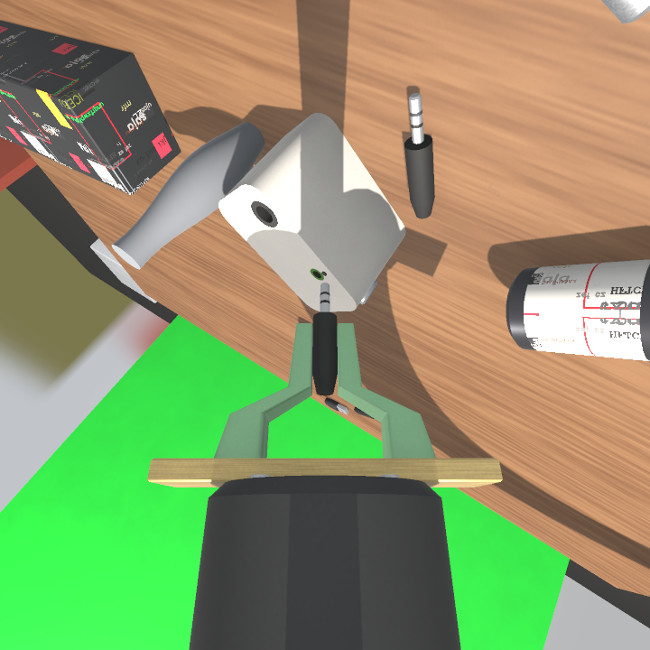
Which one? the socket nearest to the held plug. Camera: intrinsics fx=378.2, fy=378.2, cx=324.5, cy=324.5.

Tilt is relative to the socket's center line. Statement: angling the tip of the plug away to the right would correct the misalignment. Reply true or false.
true
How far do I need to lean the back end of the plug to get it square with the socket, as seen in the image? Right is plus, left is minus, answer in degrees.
-30°
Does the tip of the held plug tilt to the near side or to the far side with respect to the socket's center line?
Far side
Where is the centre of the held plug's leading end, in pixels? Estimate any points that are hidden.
x=324, y=284
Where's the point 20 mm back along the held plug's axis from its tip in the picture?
x=324, y=332
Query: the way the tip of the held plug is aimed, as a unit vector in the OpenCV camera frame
[0.00, -0.89, 0.45]
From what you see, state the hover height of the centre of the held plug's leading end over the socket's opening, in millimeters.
1
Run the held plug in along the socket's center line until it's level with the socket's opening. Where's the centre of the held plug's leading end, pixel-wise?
x=326, y=283
